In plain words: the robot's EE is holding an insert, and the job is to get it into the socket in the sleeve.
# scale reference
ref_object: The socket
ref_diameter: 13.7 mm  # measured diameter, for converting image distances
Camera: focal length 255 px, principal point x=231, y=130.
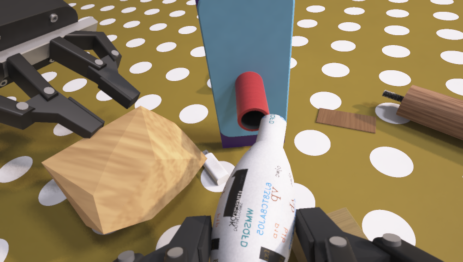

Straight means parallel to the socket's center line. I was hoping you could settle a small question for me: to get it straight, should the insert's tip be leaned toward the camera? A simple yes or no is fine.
No
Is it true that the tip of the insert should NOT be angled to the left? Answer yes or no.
no
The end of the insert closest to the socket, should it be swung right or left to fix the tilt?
It should be swung left.
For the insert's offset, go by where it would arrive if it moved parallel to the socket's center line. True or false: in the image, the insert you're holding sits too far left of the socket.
False
